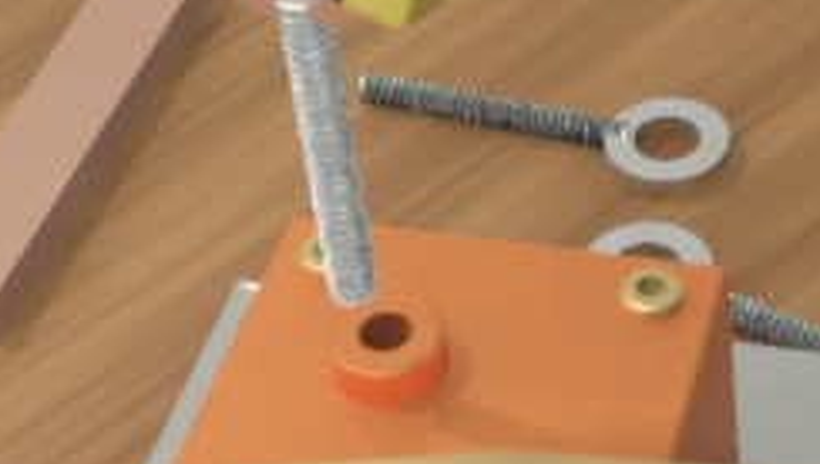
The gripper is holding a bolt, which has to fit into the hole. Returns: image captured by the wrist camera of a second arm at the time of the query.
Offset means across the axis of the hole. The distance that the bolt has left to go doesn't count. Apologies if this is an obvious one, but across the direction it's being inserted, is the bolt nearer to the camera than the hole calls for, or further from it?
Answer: nearer
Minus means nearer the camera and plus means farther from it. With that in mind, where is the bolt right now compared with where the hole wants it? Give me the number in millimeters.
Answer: -3.1 mm
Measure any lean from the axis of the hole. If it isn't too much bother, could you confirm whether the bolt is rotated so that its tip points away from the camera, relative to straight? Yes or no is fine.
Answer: Yes
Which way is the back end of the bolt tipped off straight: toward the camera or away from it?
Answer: The back end is tipped toward the camera.
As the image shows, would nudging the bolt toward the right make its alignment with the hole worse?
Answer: No
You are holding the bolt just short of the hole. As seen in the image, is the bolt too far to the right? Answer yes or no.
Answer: No
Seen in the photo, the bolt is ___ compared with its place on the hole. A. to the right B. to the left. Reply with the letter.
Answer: B
